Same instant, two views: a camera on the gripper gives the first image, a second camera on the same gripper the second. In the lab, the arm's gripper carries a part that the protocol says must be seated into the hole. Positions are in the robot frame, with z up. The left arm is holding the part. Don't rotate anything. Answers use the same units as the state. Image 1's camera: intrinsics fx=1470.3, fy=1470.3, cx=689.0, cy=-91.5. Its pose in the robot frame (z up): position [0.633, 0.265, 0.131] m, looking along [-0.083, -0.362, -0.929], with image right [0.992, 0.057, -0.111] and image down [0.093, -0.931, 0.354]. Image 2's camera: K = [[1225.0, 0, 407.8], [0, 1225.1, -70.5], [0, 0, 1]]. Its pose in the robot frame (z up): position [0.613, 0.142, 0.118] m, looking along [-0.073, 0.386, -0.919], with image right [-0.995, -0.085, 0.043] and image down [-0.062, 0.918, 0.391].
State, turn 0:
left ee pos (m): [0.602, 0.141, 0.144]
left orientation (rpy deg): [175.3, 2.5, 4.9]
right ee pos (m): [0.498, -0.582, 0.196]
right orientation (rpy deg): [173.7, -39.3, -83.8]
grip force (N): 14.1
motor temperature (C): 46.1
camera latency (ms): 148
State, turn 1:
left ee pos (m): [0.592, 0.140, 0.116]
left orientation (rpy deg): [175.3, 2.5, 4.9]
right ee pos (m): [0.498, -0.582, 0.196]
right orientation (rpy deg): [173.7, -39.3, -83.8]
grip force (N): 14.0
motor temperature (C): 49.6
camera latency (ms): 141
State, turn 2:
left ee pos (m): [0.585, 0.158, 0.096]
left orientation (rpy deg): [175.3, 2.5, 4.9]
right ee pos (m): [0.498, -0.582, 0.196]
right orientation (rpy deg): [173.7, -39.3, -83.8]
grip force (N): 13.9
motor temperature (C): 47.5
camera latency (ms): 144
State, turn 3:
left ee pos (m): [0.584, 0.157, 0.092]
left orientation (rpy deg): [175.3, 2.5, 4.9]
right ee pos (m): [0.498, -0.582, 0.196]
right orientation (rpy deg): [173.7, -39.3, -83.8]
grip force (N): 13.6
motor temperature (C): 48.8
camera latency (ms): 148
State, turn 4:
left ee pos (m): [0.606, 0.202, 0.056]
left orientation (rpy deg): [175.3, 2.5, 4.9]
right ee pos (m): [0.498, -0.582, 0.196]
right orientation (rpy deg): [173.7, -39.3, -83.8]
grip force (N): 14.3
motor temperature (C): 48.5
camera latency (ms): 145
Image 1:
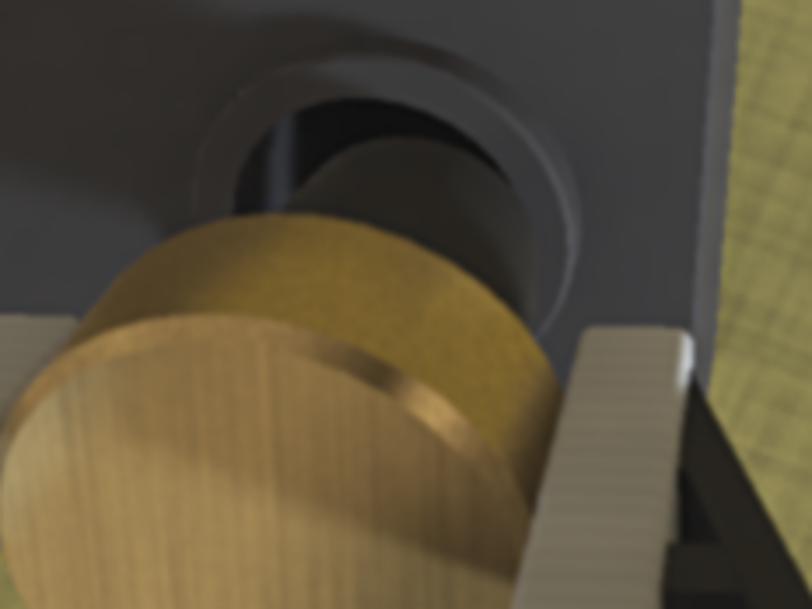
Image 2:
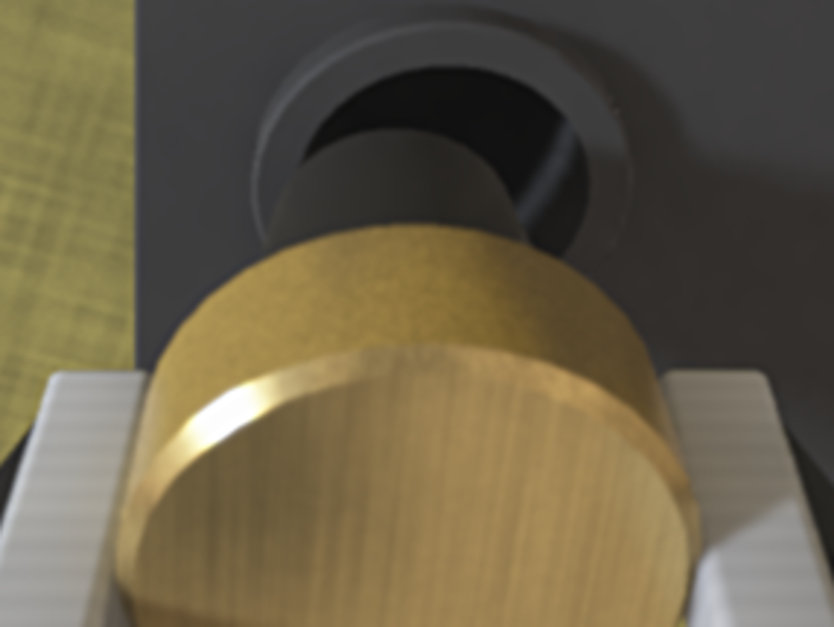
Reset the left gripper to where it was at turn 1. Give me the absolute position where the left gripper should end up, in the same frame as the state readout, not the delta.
[0.592, 0.140, 0.116]
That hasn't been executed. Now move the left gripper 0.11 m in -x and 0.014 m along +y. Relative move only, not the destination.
[-0.110, 0.014, 0.000]
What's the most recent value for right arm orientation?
[173.7, -39.3, -83.8]
